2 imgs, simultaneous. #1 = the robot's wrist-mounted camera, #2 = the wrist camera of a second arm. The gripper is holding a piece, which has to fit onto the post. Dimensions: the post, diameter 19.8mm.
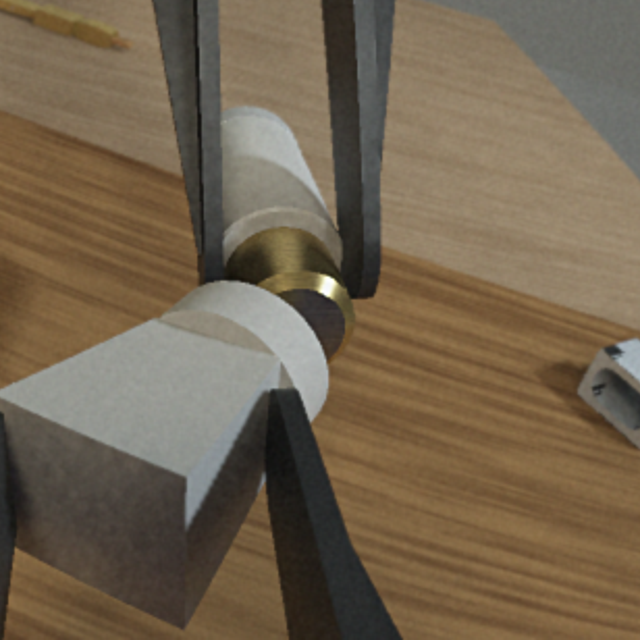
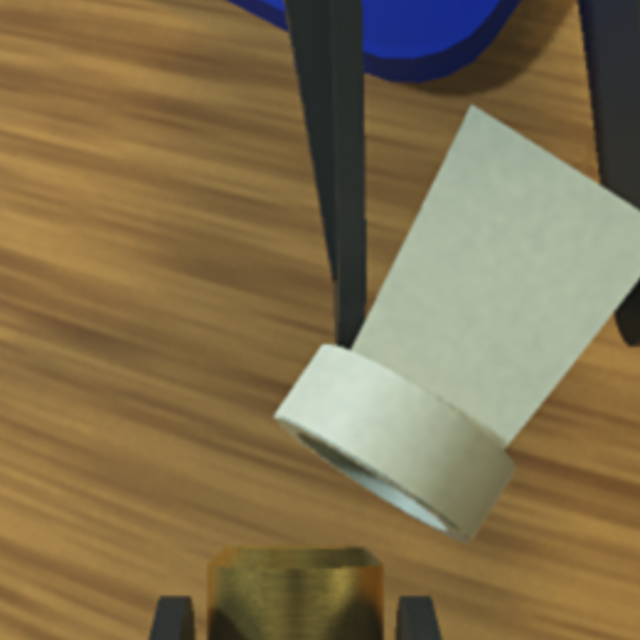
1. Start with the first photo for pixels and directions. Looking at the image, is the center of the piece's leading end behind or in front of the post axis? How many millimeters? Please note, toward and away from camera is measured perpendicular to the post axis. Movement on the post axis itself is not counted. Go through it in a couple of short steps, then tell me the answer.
The first photo: leading end at (246, 360), post at (295, 332)
The second photo: leading end at (370, 481), post at (295, 547)
Let g be the gap along the axis, d the offset away from the first photo's camera, and s the offset to the right in the first photo
s ≈ -8.2 mm
In the first photo it looks 1.9 mm out along the axis: 0.55 g + 0.84 d + 0.04 s = 1.9
In the second photo it looks 7.3 mm out along the axis: 1.0 g + 0.03 d - 0.01 s = 7.3
Solving: g = 7.3 mm, d = -2.1 mm
Final answer: in front, 2.1 mm
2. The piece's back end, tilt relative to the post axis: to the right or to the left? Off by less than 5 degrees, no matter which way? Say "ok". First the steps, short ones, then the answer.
Leading end at (246, 360)
30 mm back along its center line: (133, 473)
If it were straight, that would be at (272, 493)
The difference has a component of 133.3 px to the left
At about 8.18 px/mm, that's 133.3 / 8.18 = 16.3 mm
Its back end leans asin(16.3 / 30) = 33° that way, so its leading end points to the right
Final answer: left
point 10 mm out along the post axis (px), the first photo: (306, 367)
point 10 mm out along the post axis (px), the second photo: (295, 458)
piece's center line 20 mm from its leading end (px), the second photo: (464, 336)
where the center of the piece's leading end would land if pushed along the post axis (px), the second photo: (371, 546)
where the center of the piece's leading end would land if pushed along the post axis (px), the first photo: (241, 334)
